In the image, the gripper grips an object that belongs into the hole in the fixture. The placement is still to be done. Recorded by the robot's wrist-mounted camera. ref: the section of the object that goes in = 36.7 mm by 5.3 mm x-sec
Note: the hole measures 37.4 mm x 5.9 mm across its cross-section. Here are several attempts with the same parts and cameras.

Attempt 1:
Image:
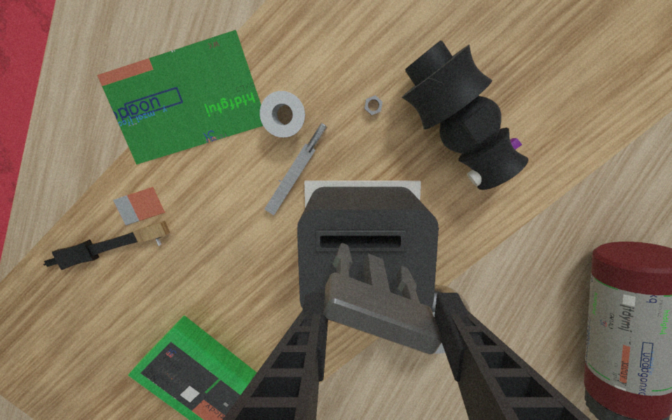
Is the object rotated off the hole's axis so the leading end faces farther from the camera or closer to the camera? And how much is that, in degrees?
6° closer
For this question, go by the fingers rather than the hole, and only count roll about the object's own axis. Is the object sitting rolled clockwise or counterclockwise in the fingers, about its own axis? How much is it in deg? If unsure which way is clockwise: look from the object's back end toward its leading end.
23° clockwise
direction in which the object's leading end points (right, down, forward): [-0.01, -0.35, 0.94]
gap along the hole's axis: 6.2 mm

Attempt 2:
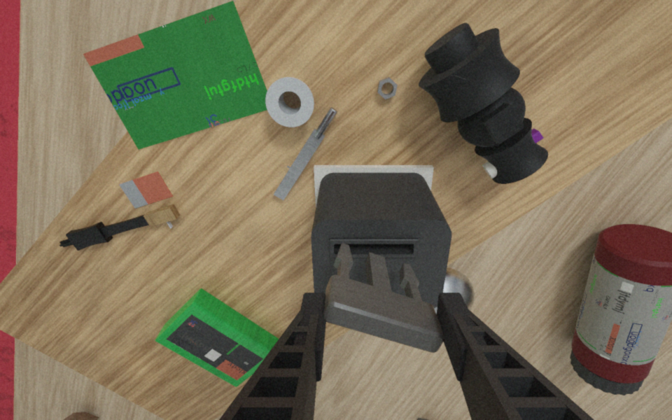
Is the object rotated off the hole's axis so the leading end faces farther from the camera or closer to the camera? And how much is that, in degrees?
6° farther
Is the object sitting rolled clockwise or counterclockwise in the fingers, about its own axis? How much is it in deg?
20° clockwise
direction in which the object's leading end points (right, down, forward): [0.00, -0.37, 0.93]
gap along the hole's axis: 7.9 mm

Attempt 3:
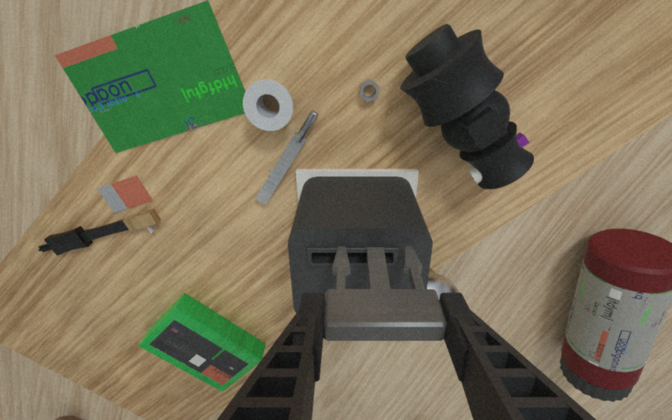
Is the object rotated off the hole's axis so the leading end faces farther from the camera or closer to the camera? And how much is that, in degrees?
0°
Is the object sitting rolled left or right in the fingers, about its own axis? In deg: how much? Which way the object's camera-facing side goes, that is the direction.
0°
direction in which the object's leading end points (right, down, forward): [0.00, -0.47, 0.88]
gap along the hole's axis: 2.0 mm

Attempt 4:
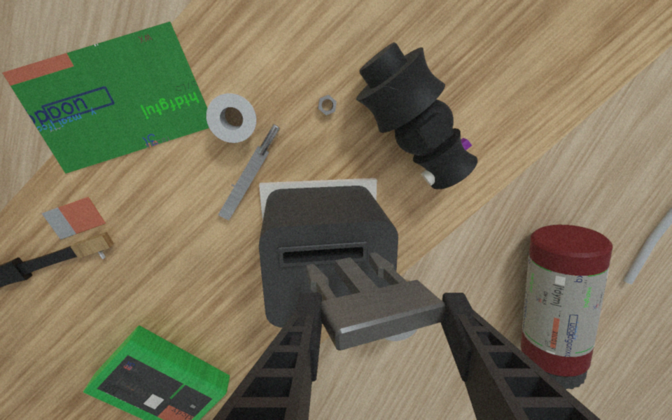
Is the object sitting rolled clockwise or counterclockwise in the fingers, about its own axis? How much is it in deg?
0°
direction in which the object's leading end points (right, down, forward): [-0.37, -0.32, 0.87]
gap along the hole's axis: 10.0 mm

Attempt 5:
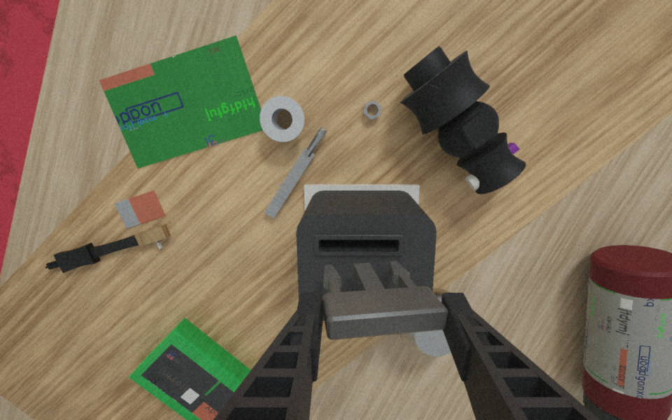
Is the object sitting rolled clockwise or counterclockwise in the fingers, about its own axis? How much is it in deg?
0°
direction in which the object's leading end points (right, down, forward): [-0.15, -0.24, 0.96]
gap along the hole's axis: 7.4 mm

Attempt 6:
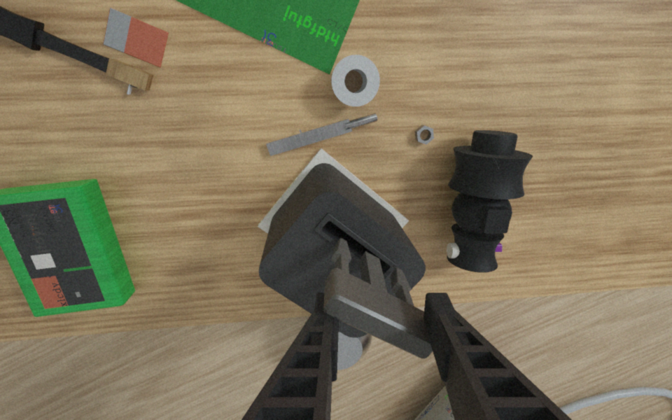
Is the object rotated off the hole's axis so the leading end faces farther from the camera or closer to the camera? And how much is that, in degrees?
0°
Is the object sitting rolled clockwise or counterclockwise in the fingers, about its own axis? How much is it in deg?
31° clockwise
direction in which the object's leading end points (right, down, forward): [-0.03, -0.37, 0.93]
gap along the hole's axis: 2.7 mm

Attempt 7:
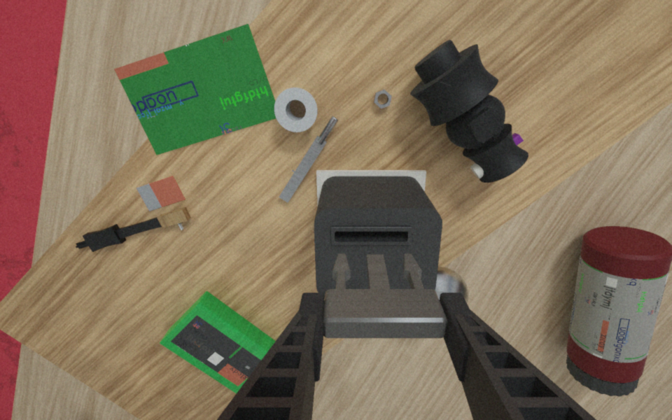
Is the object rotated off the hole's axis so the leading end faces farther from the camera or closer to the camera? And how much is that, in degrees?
0°
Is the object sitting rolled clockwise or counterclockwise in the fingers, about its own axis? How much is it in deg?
0°
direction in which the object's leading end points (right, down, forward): [0.00, -0.37, 0.93]
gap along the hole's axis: 23.7 mm

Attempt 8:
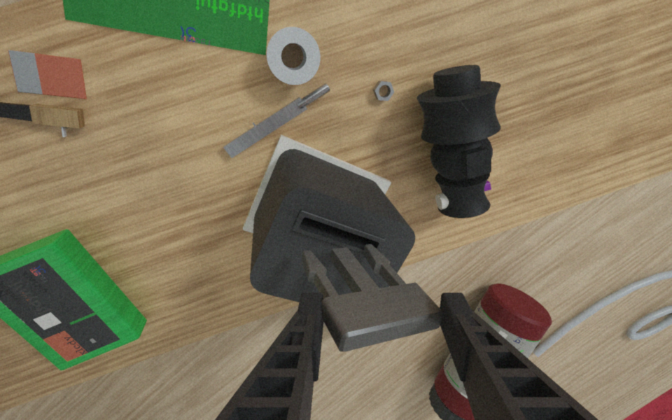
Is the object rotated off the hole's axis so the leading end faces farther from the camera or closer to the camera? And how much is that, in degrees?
9° closer
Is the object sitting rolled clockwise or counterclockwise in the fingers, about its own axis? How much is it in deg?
11° clockwise
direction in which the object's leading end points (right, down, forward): [-0.42, -0.47, 0.77]
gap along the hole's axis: 4.3 mm
